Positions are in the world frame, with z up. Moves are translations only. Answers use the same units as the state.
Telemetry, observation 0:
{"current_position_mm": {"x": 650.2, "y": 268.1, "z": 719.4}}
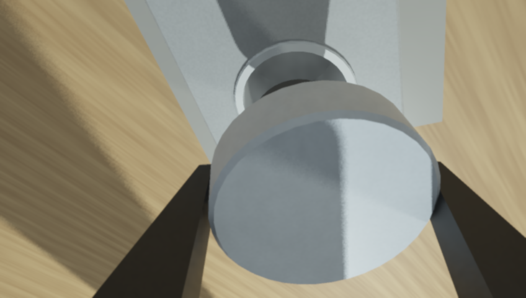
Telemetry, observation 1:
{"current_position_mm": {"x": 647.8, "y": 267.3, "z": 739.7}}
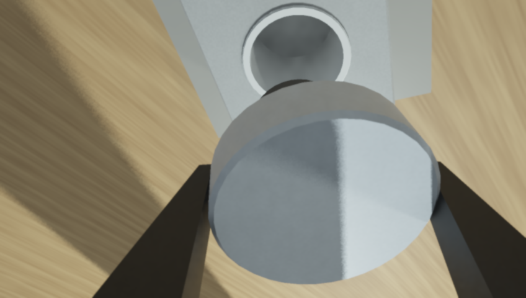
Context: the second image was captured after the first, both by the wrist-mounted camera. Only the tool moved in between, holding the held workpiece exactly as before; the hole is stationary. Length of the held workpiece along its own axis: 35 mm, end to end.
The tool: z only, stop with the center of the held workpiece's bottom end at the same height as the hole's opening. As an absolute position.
{"x": 647.8, "y": 267.3, "z": 706.5}

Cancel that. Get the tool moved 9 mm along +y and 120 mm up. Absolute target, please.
{"x": 647.8, "y": 276.3, "z": 859.7}
